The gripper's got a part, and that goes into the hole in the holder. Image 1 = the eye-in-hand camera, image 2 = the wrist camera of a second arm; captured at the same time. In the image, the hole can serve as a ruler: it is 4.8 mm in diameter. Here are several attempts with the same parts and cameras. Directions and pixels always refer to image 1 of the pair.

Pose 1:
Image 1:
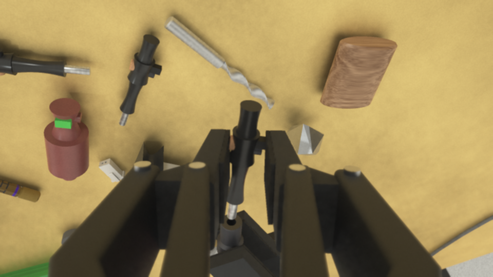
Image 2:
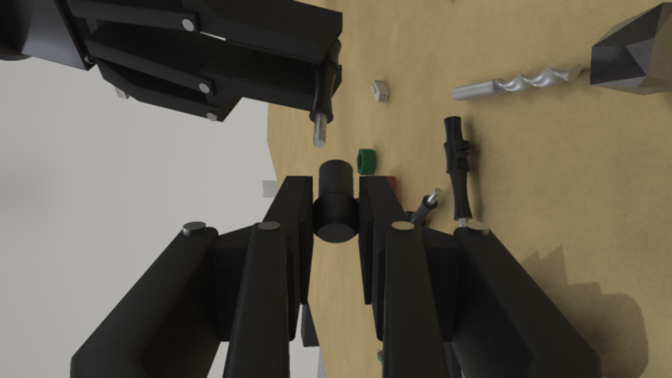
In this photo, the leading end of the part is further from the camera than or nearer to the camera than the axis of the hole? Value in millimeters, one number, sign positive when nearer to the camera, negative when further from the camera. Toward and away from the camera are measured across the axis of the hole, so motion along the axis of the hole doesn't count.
5.7
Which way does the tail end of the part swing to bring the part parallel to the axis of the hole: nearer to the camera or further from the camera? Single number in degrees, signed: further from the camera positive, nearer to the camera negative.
-3
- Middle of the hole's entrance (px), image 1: (231, 221)
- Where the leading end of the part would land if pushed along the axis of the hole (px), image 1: (230, 231)
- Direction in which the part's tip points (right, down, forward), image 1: [-0.14, 0.80, 0.58]

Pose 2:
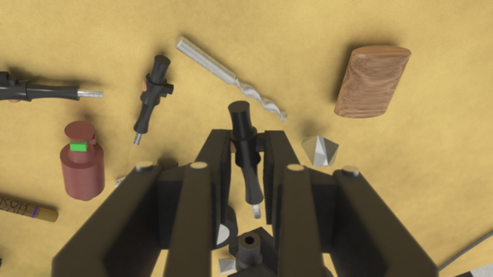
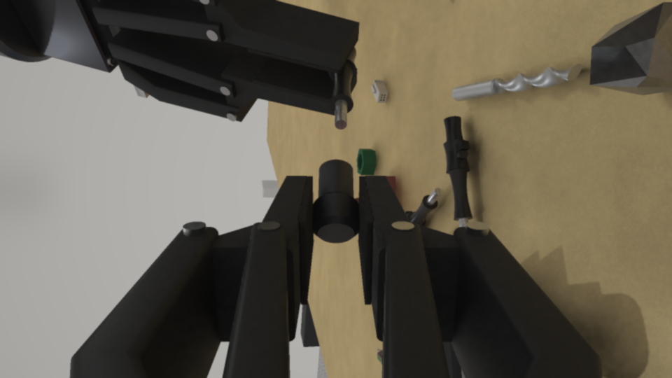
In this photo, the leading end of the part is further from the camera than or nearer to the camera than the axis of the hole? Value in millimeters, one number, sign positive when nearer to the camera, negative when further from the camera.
-1.7
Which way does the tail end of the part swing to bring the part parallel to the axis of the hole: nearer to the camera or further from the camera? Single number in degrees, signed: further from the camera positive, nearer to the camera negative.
-1
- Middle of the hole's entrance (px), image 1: (249, 240)
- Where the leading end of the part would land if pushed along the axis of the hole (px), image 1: (256, 237)
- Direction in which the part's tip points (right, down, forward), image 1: [0.13, 0.80, 0.59]

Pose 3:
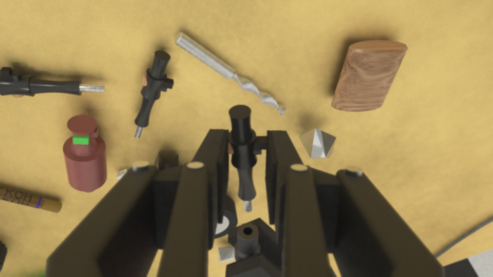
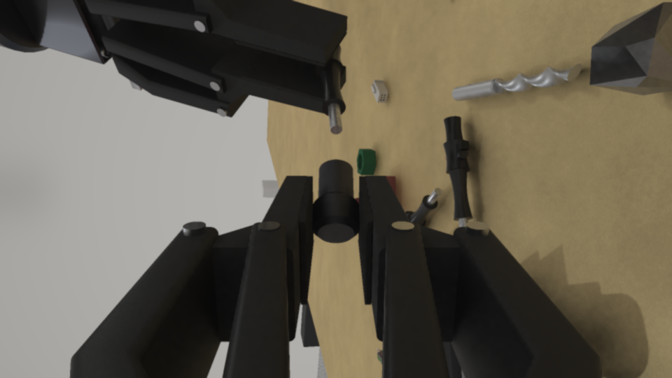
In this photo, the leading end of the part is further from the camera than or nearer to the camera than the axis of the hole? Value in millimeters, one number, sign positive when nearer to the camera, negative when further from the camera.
-0.1
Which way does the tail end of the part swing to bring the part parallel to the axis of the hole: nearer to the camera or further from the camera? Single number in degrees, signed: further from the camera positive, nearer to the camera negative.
4
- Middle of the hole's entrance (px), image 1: (247, 231)
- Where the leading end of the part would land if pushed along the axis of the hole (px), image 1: (247, 230)
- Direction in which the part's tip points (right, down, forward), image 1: [0.06, 0.72, 0.69]

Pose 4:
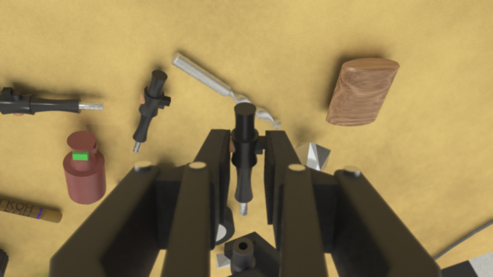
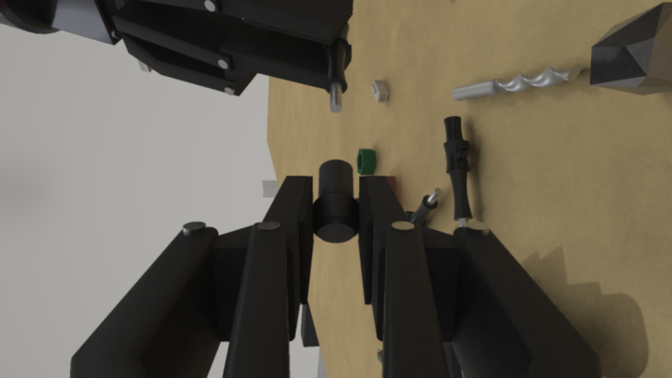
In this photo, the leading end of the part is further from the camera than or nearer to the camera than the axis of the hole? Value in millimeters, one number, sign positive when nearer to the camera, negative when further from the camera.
0.0
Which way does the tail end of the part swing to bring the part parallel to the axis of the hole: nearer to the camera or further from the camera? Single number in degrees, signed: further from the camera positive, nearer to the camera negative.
0
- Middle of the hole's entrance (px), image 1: (243, 246)
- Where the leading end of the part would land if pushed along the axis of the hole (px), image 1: (243, 246)
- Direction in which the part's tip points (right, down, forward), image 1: [-0.01, 0.76, 0.65]
